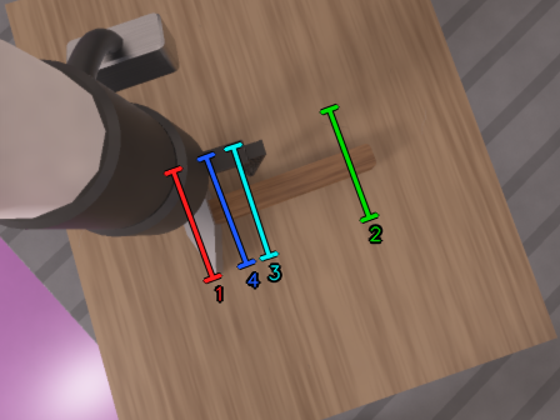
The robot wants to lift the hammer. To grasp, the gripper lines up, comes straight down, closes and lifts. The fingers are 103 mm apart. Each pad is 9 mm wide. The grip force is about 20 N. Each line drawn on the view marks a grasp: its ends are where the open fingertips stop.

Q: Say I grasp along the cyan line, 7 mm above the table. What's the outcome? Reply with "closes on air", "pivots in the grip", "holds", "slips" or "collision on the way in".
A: holds
